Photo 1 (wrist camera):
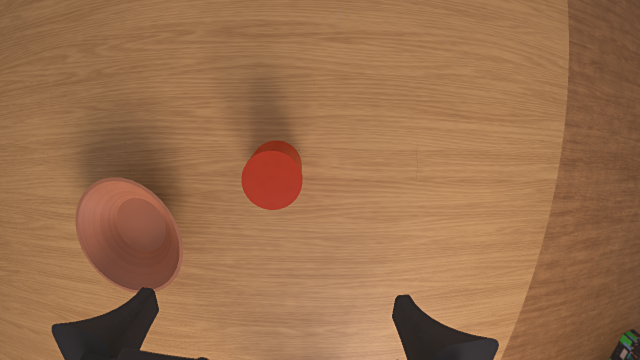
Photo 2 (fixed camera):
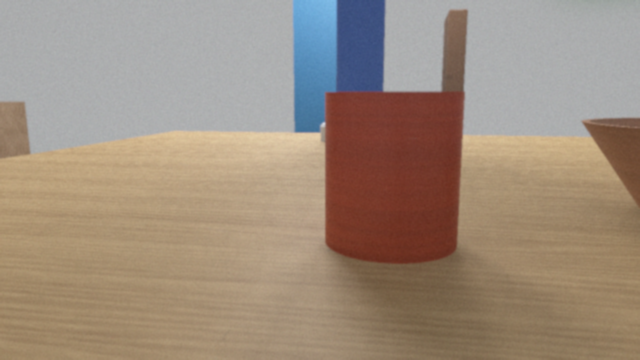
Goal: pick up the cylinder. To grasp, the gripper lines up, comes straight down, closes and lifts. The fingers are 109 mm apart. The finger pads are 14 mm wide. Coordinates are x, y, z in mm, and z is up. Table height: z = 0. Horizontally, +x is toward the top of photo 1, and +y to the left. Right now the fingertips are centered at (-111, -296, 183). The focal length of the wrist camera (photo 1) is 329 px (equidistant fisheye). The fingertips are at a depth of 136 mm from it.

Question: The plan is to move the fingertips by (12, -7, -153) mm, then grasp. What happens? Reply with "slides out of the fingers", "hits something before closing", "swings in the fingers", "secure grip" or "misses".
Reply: secure grip
